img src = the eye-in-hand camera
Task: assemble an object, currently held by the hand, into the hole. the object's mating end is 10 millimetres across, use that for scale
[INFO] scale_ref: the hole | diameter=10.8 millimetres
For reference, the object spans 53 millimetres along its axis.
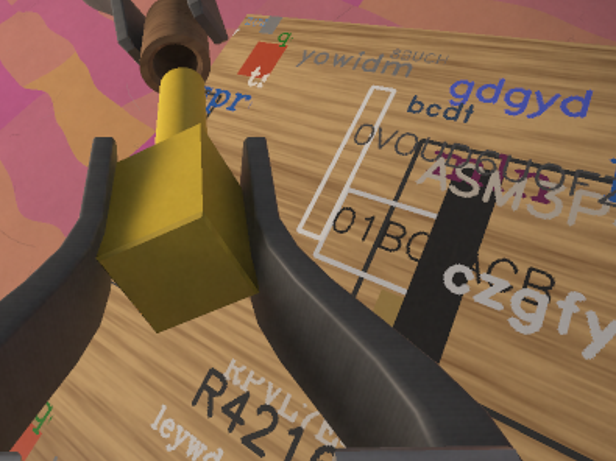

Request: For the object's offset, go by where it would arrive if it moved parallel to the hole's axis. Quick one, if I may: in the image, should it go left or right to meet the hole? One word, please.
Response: left
